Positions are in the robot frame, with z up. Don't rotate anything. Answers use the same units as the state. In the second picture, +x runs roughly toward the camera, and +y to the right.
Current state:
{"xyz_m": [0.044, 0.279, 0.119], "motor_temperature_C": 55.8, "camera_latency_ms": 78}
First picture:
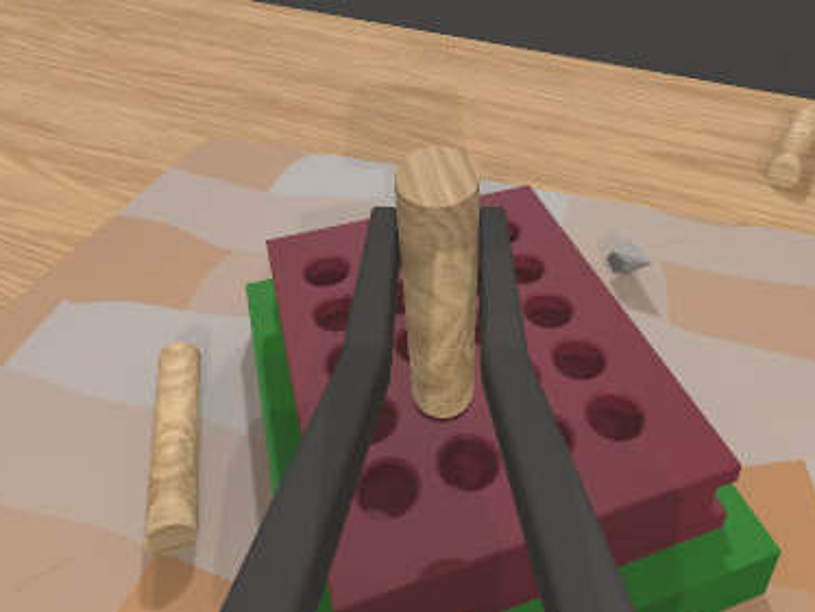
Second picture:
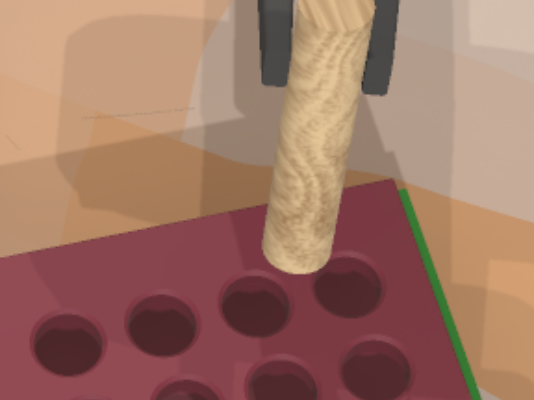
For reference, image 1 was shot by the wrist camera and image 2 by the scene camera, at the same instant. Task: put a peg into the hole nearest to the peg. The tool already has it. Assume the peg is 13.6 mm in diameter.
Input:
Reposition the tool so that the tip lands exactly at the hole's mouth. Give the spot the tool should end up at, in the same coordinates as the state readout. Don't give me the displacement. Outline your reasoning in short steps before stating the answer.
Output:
Now at [0.044, 0.279, 0.119]
Move by [0.000, -0.006, -0.026]
x: 0.044 + 0.000 = 0.044
y: 0.279 - 0.006 = 0.273
z: 0.119 - 0.026 = 0.093
Answer: [0.044, 0.273, 0.093]

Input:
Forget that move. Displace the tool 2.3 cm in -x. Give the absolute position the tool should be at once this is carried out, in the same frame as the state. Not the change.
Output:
[0.021, 0.279, 0.119]
